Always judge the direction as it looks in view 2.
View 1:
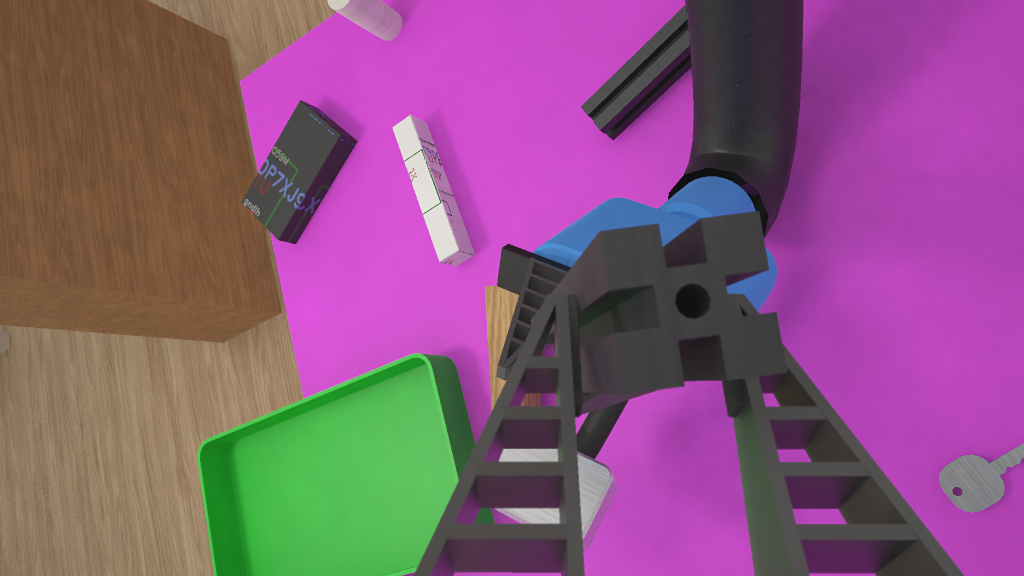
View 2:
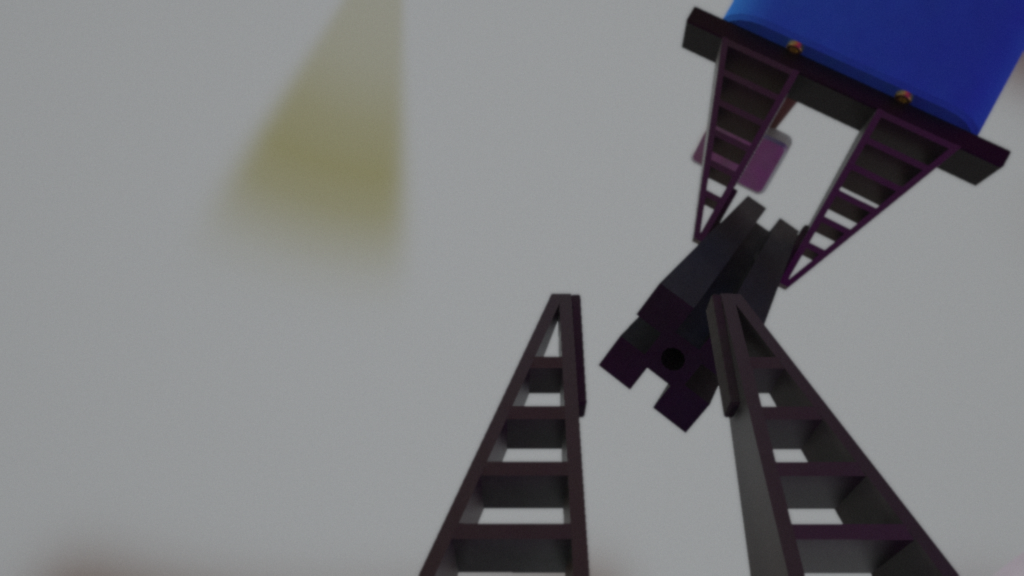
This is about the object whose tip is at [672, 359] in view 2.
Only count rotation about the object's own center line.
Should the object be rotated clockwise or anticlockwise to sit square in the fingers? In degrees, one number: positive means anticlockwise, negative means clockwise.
8

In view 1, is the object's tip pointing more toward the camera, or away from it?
away

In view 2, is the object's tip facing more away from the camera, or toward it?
toward
